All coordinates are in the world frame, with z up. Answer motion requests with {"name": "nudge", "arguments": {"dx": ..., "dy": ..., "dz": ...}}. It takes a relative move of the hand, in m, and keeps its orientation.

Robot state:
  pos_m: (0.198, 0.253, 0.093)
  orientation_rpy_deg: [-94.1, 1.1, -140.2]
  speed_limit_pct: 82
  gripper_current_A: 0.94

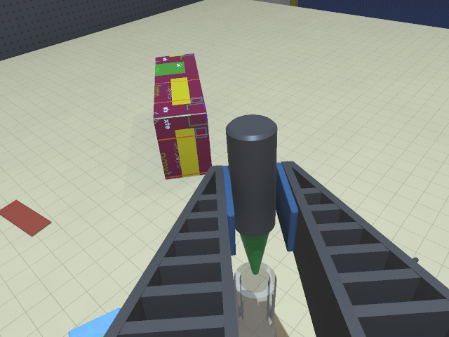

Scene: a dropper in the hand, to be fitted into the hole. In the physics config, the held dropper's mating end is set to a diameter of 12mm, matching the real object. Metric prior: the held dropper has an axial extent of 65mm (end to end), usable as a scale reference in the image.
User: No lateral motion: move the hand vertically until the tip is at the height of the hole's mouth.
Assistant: {"name": "nudge", "arguments": {"dx": 0.000, "dy": 0.000, "dz": -0.006}}

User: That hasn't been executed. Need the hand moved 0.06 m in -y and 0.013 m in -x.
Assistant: {"name": "nudge", "arguments": {"dx": -0.013, "dy": -0.060, "dz": 0.000}}
